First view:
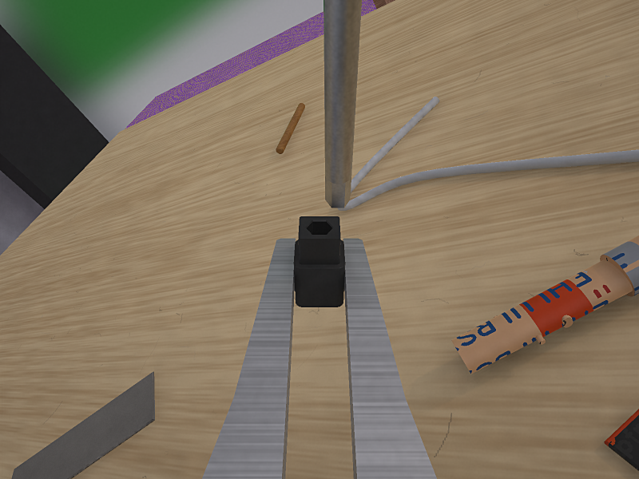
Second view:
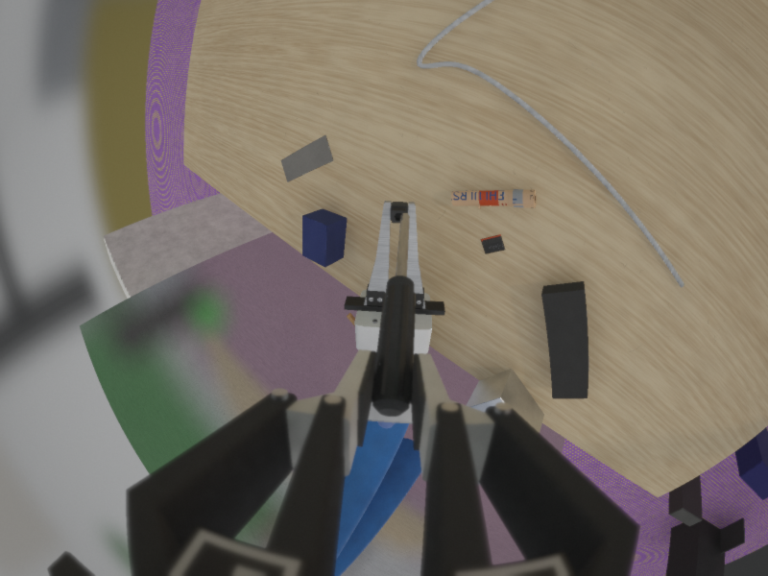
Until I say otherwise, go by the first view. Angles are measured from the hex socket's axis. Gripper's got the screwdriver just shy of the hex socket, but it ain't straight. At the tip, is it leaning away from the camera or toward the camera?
Away

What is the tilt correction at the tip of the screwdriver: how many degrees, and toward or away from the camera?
16.0° toward the camera

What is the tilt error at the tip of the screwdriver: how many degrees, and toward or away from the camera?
16.0° away from the camera

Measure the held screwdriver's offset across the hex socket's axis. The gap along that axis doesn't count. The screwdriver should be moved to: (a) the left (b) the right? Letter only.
a

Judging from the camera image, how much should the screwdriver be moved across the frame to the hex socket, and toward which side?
4.7 mm toward the left

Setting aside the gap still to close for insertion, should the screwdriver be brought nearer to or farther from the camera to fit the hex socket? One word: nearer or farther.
nearer

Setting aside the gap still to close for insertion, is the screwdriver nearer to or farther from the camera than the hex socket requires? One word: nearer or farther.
farther

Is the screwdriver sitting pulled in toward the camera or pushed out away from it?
Pushed out away from the camera, 3.1 mm.
